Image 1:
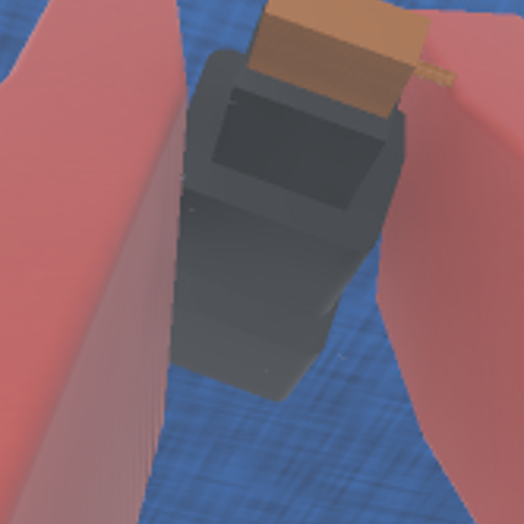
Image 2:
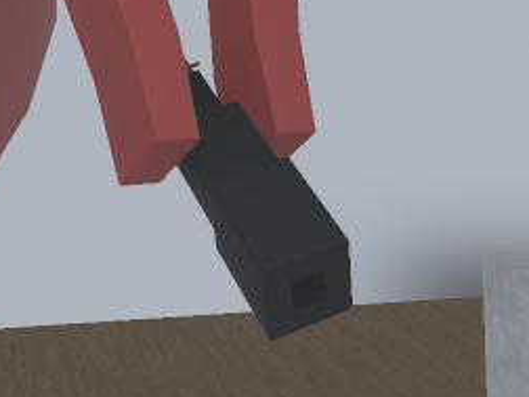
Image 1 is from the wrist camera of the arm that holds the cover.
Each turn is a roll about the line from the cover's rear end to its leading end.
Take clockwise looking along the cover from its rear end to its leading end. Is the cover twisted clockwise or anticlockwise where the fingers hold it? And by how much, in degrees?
clockwise, 18°
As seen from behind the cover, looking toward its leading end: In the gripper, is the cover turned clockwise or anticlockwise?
clockwise
